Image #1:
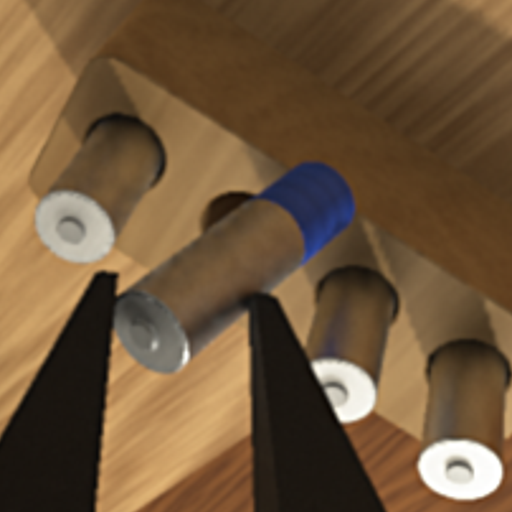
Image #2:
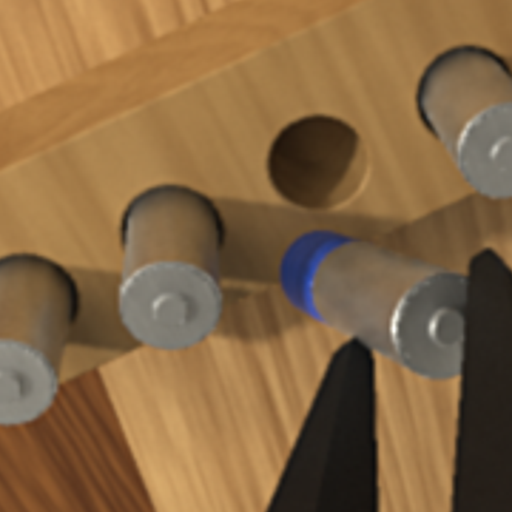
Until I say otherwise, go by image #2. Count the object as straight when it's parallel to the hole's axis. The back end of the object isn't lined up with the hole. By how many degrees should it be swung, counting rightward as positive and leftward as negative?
-17°
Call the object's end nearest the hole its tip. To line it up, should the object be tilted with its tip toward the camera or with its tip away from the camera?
Tilt it 13° with its tip toward the camera.
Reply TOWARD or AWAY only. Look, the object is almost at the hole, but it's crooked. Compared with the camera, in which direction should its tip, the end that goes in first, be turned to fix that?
TOWARD
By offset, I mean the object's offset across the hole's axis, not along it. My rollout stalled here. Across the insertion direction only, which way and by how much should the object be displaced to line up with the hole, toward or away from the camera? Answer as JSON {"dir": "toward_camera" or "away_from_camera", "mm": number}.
{"dir": "toward_camera", "mm": 17.6}
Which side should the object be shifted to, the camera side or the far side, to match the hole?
The camera side, 17.6 mm.
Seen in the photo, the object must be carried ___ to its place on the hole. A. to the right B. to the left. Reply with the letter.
A
